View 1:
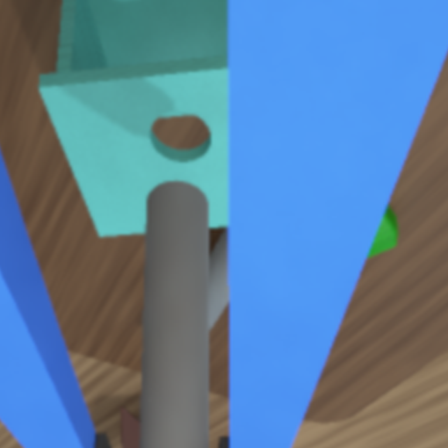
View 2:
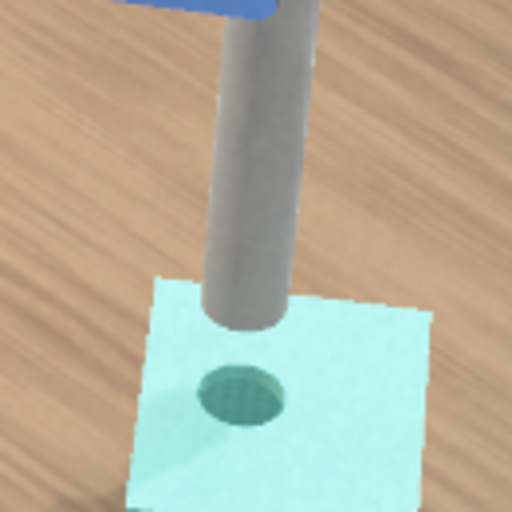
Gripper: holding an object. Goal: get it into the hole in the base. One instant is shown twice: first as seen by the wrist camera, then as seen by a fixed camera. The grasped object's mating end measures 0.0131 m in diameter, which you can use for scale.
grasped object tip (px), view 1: (177,205)
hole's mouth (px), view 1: (180,137)
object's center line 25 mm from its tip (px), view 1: (176,306)
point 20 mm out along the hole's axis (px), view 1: (178,214)
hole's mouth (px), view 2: (241,395)
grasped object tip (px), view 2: (244,302)
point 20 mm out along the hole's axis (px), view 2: (254,300)
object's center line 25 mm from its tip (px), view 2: (256,175)
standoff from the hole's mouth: 19.2 mm
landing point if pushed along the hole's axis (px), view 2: (232,393)
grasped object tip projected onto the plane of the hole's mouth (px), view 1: (179,131)
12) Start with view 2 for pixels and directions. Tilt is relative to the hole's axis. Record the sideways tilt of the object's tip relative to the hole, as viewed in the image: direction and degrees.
Right, 2°
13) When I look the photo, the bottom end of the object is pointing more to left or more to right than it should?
right
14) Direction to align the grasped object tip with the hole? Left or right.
right
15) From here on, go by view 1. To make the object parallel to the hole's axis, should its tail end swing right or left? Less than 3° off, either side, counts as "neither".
neither
